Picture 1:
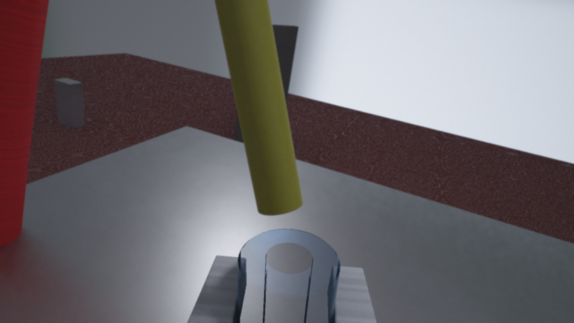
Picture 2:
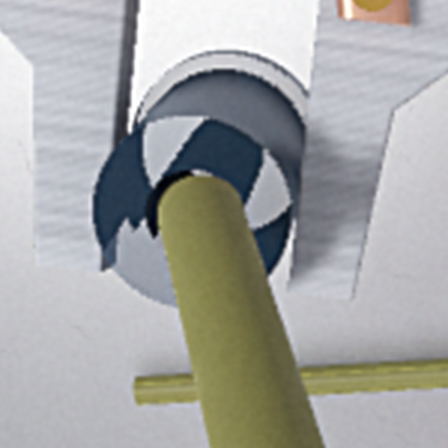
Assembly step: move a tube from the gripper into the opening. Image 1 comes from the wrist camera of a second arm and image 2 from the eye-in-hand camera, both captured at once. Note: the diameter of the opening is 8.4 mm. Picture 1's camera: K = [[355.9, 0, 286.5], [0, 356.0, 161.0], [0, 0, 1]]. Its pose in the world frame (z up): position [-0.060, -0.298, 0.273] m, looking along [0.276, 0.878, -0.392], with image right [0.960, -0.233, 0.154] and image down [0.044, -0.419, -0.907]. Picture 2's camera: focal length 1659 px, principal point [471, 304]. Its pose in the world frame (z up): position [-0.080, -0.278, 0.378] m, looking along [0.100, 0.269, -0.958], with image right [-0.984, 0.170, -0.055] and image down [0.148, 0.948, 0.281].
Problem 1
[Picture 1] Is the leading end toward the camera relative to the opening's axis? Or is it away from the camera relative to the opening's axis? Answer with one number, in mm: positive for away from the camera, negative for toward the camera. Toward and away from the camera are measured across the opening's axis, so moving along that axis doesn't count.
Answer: -3.1
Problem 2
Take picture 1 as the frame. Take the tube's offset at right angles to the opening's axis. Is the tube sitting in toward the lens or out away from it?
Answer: in
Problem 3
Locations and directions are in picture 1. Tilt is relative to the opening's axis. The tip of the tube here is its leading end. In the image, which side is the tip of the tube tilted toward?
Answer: Right
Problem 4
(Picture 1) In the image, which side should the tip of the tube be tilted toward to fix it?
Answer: Left
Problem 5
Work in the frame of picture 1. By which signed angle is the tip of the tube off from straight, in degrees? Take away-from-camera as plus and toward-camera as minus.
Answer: -10.7°
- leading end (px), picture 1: [280, 206]
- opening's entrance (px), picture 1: [289, 257]
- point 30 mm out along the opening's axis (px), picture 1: [302, 88]
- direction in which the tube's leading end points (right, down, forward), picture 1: [0.17, 0.96, 0.22]
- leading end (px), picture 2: [200, 214]
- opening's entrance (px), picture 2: [191, 215]
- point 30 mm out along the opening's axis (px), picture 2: [141, 306]
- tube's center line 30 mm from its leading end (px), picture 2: [252, 395]
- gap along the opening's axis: 12.2 mm
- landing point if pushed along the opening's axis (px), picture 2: [216, 184]
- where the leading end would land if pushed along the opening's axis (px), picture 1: [276, 268]
